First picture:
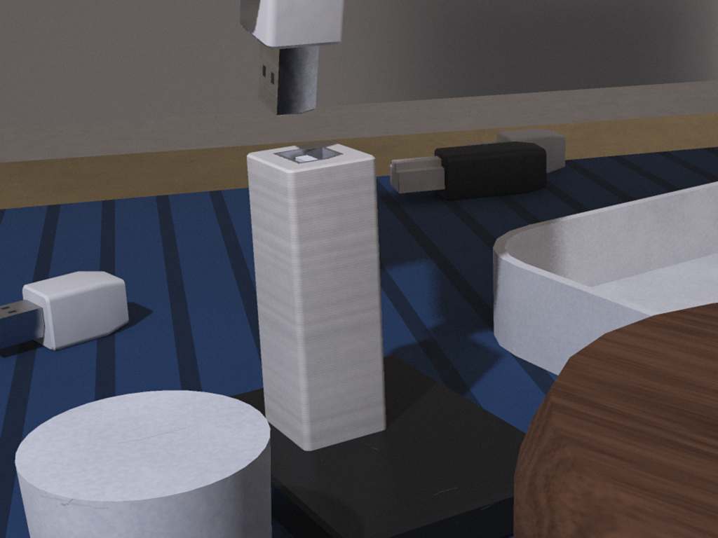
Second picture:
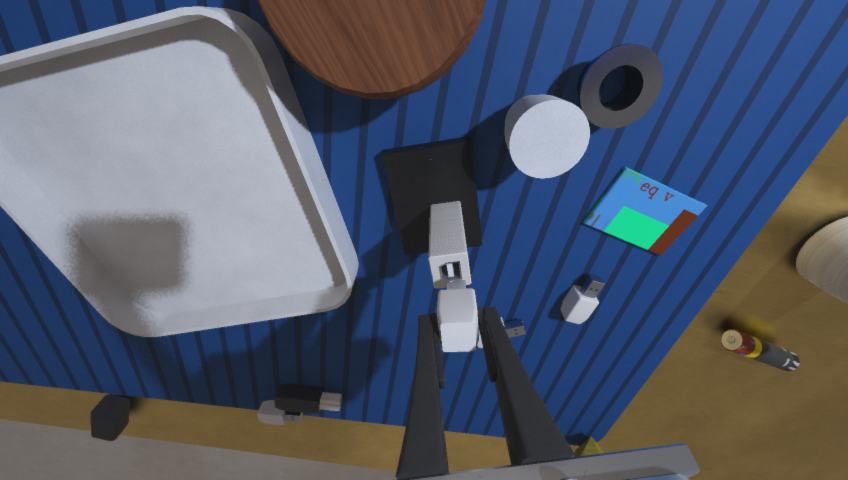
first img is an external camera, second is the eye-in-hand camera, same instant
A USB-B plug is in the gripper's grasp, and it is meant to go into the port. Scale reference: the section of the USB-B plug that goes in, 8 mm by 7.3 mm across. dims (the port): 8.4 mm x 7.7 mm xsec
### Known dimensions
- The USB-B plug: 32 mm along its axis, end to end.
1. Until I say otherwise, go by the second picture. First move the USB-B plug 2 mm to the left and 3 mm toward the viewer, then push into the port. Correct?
Not yet. Swing the USB-B plug's tail end 12 degrees away from the viewer, pivoting on its leading end. Roll it 4 degrees anticlockwise, as seen from its tail end. Then make that move, and slide it straight in.
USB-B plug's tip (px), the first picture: (288, 105)
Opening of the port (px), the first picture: (309, 154)
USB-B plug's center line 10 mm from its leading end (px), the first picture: (290, 46)
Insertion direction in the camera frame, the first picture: [0.04, 0.95, 0.30]
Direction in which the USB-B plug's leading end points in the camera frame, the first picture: [-0.07, 0.88, 0.47]
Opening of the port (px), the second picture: (450, 271)
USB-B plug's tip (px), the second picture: (456, 289)
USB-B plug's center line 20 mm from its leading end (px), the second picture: (457, 316)
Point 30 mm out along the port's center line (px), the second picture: (453, 324)
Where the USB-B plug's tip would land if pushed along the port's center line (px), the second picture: (455, 276)
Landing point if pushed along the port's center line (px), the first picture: (290, 153)
